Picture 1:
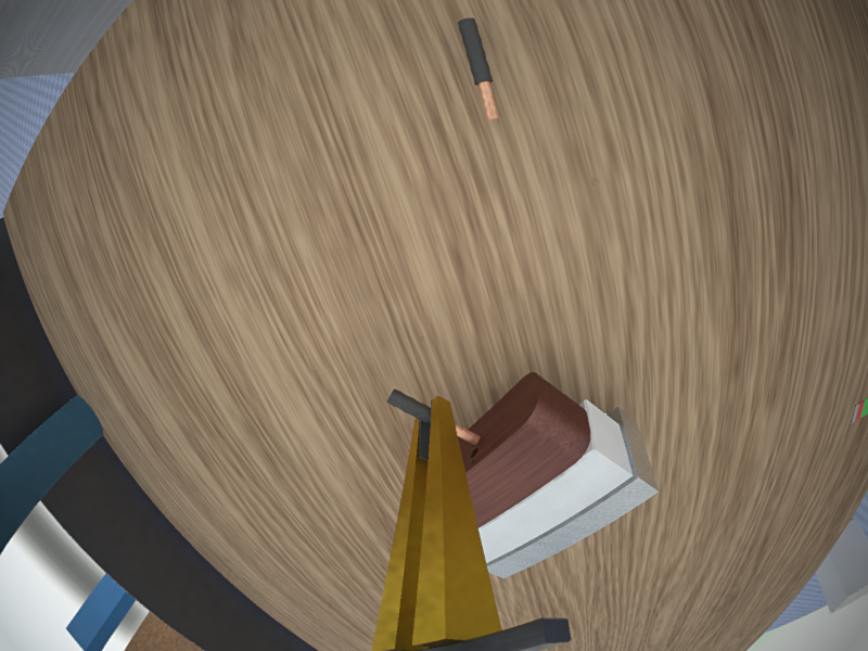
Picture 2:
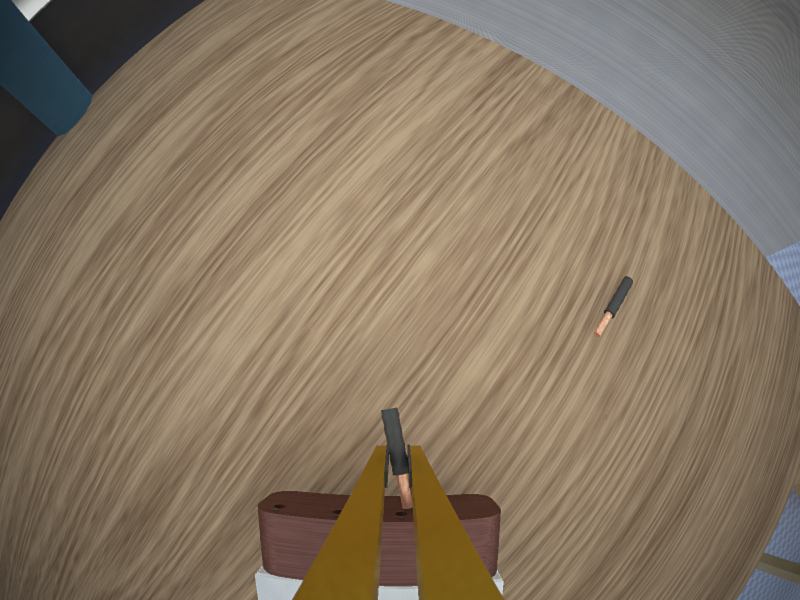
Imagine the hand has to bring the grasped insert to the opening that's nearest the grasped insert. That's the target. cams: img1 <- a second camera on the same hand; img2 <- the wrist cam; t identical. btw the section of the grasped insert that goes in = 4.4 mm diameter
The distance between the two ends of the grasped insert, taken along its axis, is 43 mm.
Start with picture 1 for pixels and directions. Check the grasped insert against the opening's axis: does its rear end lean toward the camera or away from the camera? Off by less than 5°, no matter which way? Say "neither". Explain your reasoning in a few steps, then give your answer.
If it were straight, the grasped insert would be seen about 69° from end-on
It's seen about 78° from end-on
Its rear end leans 78 - 69 = 9° away from the camera, so its tip points toward the camera
So: Away
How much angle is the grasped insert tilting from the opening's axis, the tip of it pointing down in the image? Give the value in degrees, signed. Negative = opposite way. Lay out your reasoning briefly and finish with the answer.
Tip at x=477, y=440
30 mm back along its center line: x=416, y=409
If it were straight, that would be at x=421, y=403
The difference has a component of 7.1 px down in the image
At about 2.34 px/mm, that's 7.1 / 2.34 = 3.0 mm
Its rear end leans asin(3.0 / 30) = 6° that way, so its tip points up in the image
So: -6
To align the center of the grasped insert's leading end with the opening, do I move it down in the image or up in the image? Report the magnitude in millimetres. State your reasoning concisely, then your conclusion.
Tip at x=477, y=440, opening at x=474, y=452
Gap along the axis ≈ 1.1 mm
Pushed straight in, it lands at x=479, y=441
Its miss has a component of 12.2 px up in the image
Scale that way ≈ 2.3 px/mm
Offset = 12.2 / 2.3 = 5.3 mm
So: 5.3 mm down
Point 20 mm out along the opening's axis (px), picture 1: x=436, y=429
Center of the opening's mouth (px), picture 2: x=401, y=513
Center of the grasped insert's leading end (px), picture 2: x=408, y=507
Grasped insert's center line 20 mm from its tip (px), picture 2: x=399, y=462
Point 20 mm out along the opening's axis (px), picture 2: x=401, y=467
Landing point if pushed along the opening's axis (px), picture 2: x=408, y=509
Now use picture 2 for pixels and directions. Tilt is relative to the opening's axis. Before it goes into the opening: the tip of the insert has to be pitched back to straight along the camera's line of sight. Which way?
Away from the lens
